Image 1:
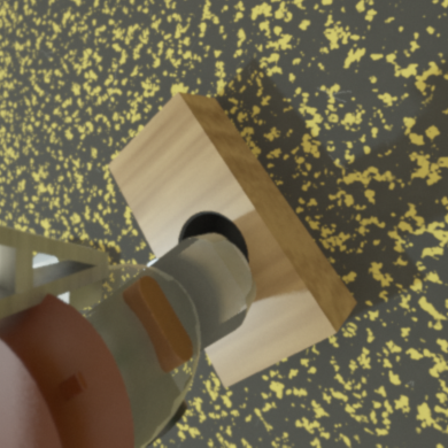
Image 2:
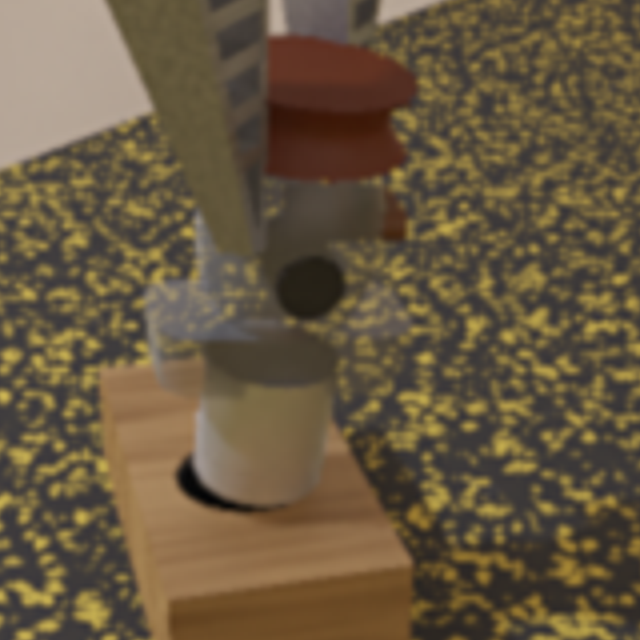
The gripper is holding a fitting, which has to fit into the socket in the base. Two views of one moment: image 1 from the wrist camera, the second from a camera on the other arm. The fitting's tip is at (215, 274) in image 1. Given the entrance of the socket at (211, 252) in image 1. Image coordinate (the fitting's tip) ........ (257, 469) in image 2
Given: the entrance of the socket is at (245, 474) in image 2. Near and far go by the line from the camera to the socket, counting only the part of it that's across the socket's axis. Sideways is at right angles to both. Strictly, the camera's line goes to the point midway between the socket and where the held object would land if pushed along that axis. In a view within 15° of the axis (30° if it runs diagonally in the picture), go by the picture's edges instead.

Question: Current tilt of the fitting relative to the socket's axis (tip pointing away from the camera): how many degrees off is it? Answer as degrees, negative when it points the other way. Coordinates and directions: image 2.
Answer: 3
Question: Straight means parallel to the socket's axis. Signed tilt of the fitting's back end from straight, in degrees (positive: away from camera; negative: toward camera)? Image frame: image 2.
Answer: -3°
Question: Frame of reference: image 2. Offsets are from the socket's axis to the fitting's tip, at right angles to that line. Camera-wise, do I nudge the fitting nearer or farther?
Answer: farther
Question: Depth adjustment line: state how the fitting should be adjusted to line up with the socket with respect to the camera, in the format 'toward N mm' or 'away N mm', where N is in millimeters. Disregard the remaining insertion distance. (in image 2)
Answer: away 6.5 mm
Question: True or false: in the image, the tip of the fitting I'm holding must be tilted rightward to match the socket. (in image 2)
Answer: True
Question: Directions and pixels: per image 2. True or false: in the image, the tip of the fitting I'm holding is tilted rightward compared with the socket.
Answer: False
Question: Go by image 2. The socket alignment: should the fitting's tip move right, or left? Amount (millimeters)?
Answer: 2.4 mm left
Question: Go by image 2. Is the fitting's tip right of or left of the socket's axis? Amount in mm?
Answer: 2.4 mm right
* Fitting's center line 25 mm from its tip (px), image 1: (176, 303)
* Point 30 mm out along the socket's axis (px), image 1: (152, 278)
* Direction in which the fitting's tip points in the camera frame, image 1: [0.45, 0.01, 0.89]
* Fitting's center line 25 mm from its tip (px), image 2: (272, 358)
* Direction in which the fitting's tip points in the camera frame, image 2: [-0.12, 0.86, 0.50]
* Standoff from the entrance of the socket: 5.2 mm
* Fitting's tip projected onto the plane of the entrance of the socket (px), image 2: (257, 491)
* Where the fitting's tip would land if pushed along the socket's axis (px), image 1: (223, 270)
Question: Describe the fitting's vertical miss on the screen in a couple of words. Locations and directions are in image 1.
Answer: Too far down
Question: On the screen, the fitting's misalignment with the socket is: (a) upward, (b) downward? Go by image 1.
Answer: (b) downward
